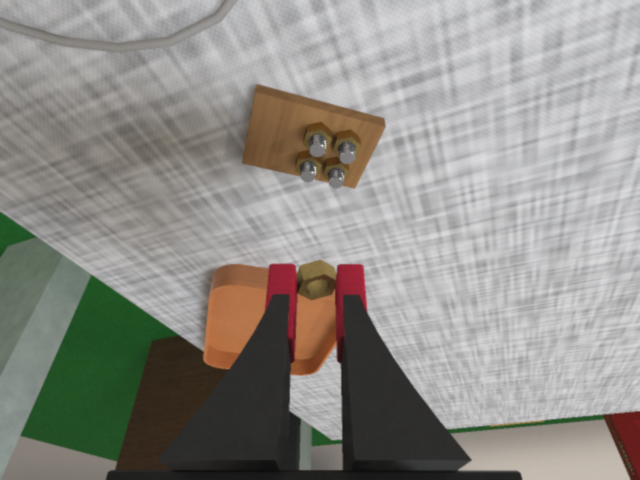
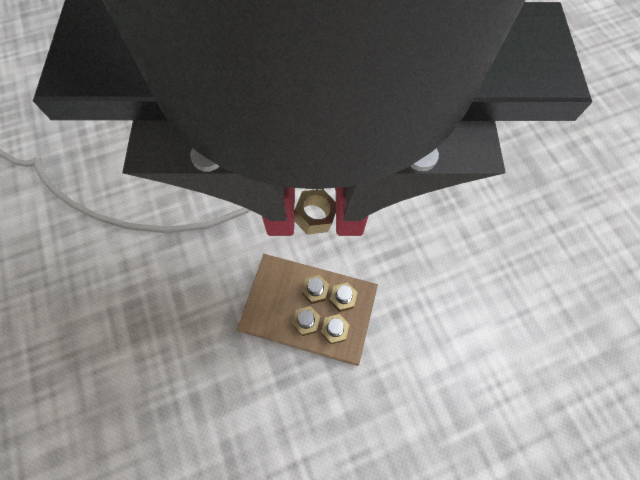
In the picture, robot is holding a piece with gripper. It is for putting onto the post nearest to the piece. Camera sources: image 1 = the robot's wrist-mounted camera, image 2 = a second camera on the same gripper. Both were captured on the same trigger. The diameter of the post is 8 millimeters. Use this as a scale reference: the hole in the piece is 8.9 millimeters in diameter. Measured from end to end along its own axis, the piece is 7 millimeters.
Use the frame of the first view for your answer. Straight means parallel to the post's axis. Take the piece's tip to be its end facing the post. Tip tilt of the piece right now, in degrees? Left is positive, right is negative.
+11.2°
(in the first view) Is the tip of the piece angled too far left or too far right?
Too far left
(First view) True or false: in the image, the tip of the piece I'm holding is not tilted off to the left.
False
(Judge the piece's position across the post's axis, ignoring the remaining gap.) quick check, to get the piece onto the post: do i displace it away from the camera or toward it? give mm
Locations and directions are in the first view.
away from the camera, 3.6 mm
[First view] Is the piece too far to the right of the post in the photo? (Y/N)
N
